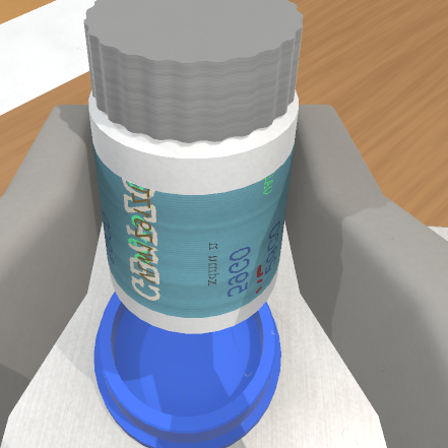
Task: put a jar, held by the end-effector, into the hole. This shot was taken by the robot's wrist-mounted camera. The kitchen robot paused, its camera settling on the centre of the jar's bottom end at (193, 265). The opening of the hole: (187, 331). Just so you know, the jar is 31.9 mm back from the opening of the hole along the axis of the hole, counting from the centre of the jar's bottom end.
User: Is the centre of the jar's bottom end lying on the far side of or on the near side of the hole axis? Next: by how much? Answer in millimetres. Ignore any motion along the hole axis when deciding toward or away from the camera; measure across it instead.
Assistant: 0.1 mm to the near side
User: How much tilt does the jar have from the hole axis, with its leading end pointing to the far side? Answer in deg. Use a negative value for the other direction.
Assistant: -12
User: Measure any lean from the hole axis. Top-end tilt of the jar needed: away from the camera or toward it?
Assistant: The top end needs tilting 12° toward the camera.
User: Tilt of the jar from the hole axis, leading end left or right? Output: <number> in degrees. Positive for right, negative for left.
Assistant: 0
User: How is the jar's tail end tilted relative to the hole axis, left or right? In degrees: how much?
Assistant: 0°
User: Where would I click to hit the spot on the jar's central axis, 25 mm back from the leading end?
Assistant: (193, 168)
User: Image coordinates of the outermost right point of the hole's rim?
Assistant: (262, 330)
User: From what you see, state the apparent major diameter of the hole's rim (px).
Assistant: 154
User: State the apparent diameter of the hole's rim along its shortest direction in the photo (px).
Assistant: 151
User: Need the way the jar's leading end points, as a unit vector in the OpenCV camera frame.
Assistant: [0.00, 0.84, 0.54]
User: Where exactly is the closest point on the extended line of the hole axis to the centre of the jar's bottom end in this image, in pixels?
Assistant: (185, 265)
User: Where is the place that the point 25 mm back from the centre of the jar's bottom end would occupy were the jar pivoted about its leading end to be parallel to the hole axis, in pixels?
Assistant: (193, 190)
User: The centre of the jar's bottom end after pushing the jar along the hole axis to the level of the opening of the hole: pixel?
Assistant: (194, 331)
